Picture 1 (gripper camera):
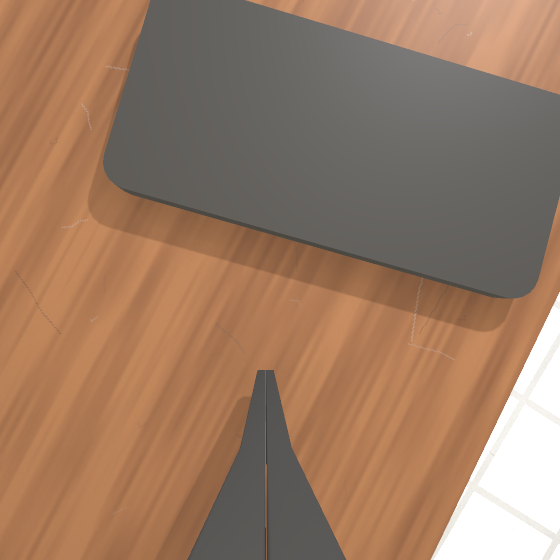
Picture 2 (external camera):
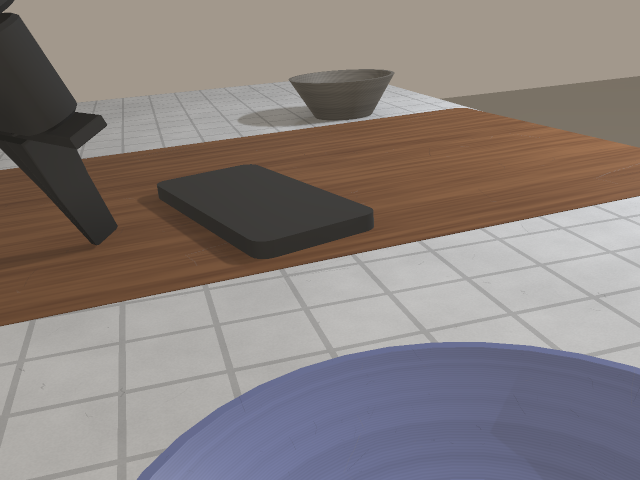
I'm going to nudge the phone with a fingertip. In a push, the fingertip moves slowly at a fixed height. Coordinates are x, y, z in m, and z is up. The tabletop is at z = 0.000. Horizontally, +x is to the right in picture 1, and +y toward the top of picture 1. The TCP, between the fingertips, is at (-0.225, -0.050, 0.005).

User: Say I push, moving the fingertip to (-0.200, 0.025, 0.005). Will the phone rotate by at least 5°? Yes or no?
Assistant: No
